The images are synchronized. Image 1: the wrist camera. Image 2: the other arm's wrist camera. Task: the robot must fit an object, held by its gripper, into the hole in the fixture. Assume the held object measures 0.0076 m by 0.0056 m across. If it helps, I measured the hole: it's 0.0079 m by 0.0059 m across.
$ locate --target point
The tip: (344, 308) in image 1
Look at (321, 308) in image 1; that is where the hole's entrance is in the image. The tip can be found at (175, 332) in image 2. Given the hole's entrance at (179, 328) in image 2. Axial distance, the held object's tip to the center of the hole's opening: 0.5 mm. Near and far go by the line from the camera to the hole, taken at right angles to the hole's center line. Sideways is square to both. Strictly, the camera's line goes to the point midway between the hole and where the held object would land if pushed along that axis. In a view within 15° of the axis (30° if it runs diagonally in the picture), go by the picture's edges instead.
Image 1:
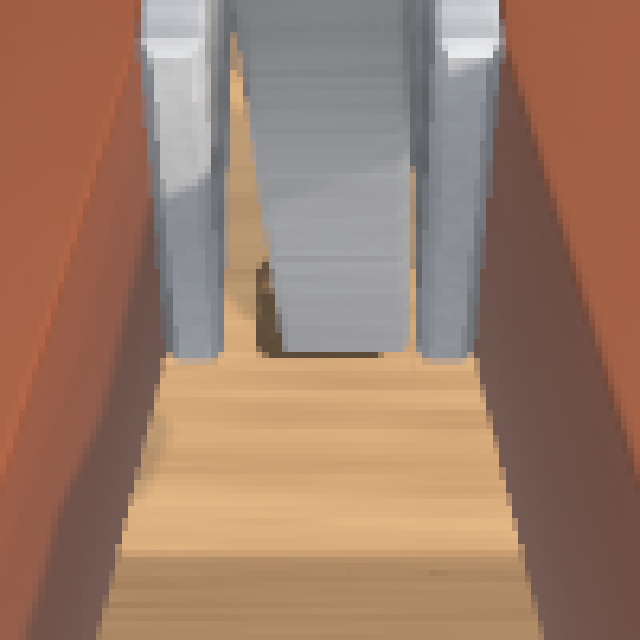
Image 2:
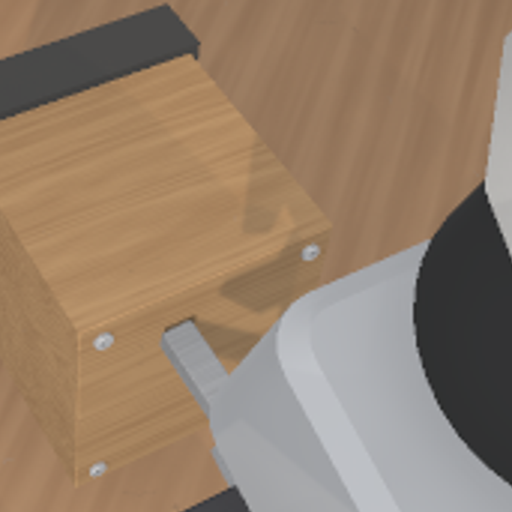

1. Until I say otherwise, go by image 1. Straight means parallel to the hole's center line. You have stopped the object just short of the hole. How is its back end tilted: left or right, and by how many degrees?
Left, 2°
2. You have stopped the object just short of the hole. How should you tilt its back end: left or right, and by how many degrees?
Right, 2°
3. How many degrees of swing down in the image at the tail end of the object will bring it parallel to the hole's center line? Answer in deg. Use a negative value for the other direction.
5
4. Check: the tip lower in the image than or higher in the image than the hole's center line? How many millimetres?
0.1 mm lower
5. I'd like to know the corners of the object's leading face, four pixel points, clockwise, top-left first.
(282, 263), (407, 262), (408, 353), (281, 354)
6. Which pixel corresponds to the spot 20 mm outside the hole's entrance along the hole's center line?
(321, 223)
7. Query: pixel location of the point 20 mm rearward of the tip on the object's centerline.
(336, 190)
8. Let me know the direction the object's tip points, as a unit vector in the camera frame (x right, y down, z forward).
[0.03, 0.52, 0.85]
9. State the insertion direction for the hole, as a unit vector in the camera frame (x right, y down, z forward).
[0.00, 0.44, 0.90]
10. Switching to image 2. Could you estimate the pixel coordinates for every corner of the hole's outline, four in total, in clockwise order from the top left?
(164, 327), (196, 313), (194, 329), (162, 343)
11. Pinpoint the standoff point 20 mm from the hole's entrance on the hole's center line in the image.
(228, 399)
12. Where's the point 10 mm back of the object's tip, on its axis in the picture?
(199, 368)
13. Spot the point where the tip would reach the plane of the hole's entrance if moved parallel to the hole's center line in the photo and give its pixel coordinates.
(173, 330)
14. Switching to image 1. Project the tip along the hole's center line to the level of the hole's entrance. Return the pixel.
(344, 309)
